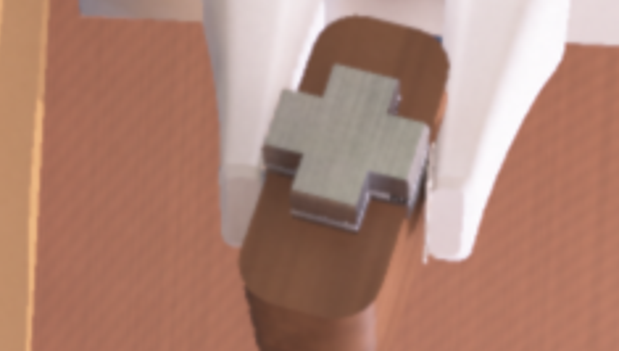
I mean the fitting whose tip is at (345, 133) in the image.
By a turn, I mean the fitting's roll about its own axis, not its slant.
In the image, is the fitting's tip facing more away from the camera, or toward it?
toward

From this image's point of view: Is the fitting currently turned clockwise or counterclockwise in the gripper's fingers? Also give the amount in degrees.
12° clockwise
